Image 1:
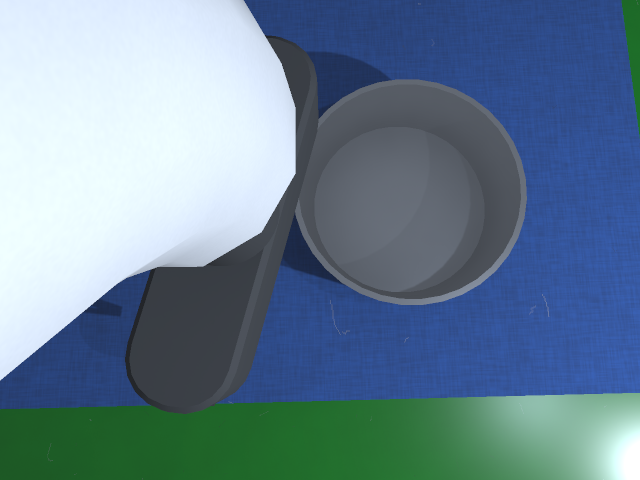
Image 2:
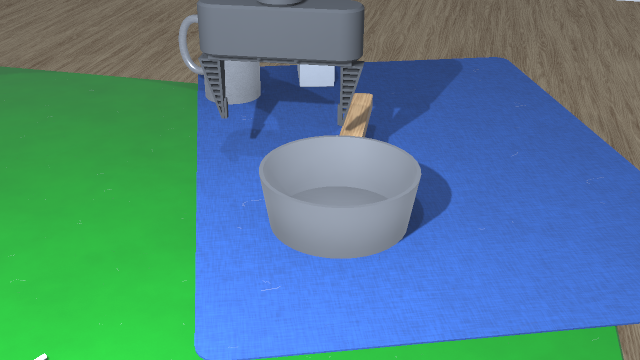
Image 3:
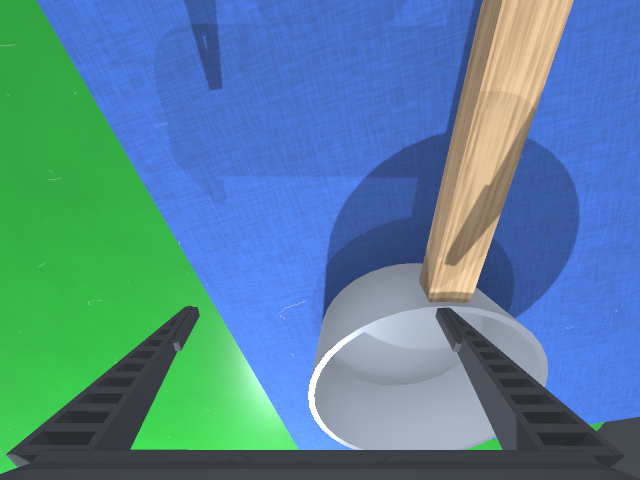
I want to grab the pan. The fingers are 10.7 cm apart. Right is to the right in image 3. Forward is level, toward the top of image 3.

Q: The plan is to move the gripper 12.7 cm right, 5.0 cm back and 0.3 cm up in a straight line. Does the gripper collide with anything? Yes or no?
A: No
